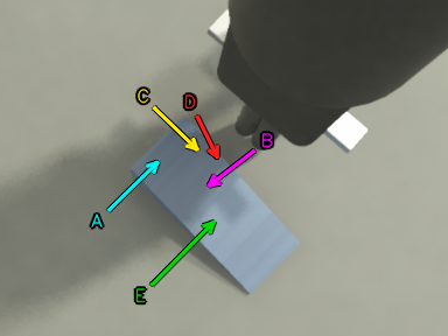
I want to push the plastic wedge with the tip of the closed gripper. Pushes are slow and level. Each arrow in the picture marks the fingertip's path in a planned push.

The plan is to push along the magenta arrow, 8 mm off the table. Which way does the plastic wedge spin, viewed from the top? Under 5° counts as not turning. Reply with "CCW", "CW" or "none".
none
